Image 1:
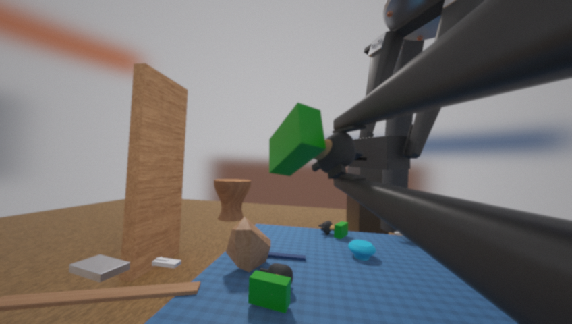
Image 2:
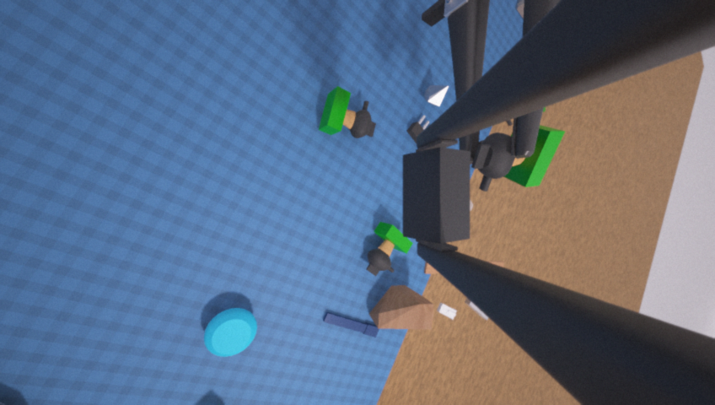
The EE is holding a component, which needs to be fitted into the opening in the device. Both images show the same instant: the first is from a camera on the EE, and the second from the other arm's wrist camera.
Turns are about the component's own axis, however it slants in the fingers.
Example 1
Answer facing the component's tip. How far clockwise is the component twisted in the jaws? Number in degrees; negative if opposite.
26
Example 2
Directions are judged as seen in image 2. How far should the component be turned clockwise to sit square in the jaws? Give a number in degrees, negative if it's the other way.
-26
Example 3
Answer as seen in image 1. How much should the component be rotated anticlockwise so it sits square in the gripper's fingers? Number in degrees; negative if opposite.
-26
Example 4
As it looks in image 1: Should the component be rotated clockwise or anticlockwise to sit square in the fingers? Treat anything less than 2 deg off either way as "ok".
Clockwise
